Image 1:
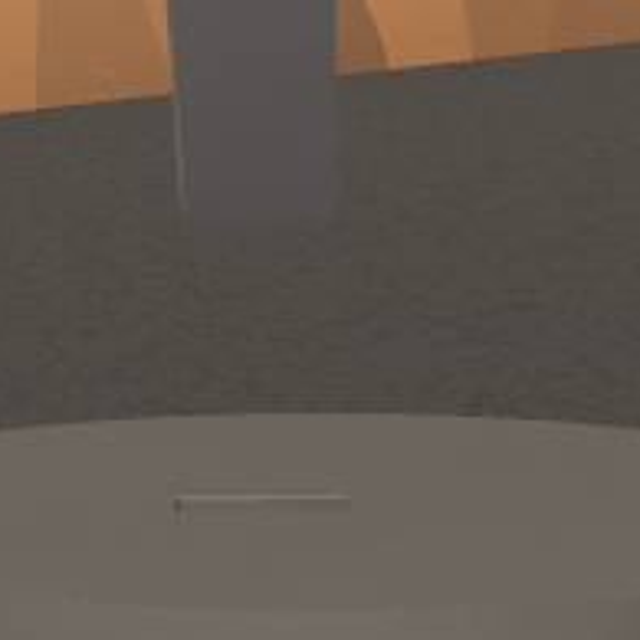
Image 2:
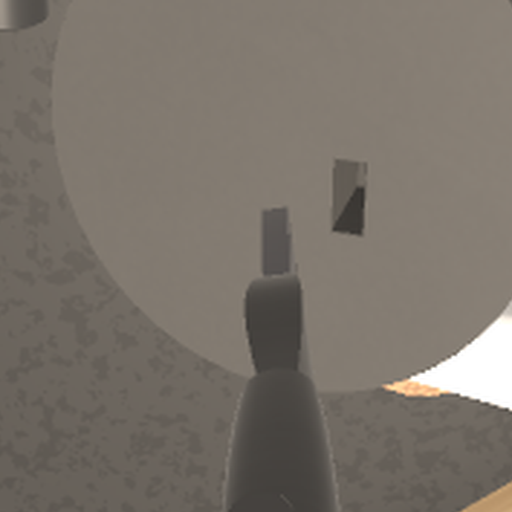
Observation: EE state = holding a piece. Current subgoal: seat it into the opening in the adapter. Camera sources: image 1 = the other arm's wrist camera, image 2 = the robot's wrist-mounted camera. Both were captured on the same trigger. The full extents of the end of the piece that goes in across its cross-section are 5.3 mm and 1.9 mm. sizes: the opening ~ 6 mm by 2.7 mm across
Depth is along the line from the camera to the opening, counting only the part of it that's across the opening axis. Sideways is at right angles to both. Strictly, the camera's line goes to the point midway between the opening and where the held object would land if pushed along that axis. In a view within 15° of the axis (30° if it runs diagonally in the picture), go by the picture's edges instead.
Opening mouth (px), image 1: [261, 502]
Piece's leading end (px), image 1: [258, 215]
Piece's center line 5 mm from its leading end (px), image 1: [252, 52]
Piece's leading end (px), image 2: [279, 239]
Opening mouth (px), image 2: [347, 198]
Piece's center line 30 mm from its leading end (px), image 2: [284, 464]
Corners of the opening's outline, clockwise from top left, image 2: [333, 159], [365, 163], [361, 235], [330, 231]
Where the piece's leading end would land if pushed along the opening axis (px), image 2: [310, 192]
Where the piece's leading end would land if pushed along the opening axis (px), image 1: [264, 487]
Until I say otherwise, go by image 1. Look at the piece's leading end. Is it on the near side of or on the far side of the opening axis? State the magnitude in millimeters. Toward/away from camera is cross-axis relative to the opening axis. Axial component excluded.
Far side, 3.2 mm
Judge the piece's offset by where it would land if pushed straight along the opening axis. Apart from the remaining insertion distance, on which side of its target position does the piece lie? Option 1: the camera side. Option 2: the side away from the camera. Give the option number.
2
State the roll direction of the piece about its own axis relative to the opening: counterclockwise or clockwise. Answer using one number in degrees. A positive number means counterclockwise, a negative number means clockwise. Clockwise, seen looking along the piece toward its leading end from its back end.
8.5
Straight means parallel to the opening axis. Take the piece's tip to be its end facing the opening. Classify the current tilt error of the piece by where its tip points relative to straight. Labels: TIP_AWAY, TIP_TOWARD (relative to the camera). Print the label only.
TIP_AWAY
